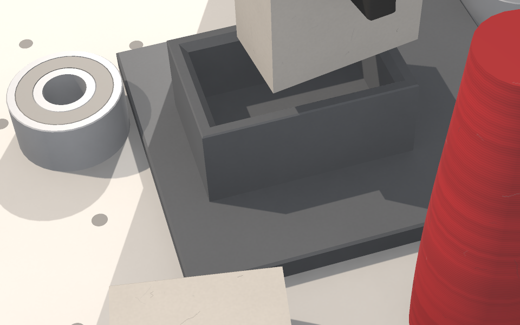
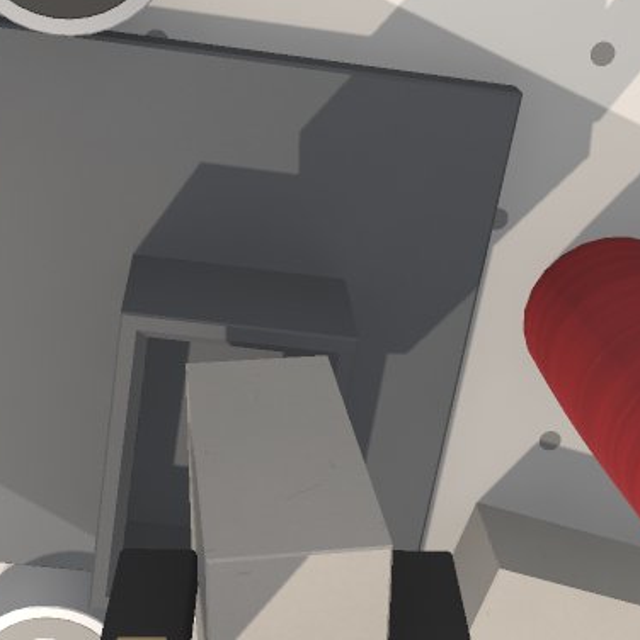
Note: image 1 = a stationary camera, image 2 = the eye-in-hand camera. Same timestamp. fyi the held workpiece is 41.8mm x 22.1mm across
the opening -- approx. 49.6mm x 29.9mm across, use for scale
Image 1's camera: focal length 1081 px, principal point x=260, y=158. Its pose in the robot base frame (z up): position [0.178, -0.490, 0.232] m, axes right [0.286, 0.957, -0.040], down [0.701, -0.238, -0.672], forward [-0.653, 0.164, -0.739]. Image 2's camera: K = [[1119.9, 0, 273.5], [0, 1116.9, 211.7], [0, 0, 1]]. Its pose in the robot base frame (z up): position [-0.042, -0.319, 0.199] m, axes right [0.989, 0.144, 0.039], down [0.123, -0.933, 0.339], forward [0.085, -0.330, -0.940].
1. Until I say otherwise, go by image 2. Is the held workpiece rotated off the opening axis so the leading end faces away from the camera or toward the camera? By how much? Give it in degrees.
toward, 1°

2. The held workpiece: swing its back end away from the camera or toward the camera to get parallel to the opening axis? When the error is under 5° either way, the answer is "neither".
neither

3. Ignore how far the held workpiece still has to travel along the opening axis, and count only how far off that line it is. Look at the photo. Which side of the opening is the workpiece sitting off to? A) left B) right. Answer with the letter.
B

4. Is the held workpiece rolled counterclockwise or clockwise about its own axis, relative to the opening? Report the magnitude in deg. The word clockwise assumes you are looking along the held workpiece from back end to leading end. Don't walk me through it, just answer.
counterclockwise, 8°

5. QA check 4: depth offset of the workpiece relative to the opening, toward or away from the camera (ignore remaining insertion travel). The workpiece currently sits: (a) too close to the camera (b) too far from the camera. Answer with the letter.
a

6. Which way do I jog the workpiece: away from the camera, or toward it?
away

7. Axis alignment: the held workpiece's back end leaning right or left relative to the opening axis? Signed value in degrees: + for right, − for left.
5

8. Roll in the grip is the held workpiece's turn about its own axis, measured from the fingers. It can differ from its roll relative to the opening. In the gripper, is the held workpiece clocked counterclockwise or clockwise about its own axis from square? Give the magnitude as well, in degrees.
0°
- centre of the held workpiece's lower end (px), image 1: x=326, y=38
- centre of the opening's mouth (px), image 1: x=289, y=61
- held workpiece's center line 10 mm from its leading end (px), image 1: x=327, y=11
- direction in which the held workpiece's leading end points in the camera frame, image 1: [0.03, 0.61, 0.79]
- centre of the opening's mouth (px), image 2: x=218, y=479
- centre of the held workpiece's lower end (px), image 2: x=257, y=472
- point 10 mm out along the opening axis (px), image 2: x=217, y=514
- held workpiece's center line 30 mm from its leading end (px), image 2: x=280, y=597
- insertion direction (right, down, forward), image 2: [-0.04, -0.34, 0.94]
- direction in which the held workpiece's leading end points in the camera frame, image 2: [-0.12, -0.36, 0.93]
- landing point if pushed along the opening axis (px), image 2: x=256, y=438
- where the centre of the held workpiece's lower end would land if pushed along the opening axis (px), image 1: x=326, y=67

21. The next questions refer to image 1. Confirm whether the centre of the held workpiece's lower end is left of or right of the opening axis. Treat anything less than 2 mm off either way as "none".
right

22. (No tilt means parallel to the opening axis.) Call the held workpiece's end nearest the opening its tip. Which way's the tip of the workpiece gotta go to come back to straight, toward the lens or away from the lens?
Toward

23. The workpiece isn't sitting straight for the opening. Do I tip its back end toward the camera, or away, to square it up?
Away
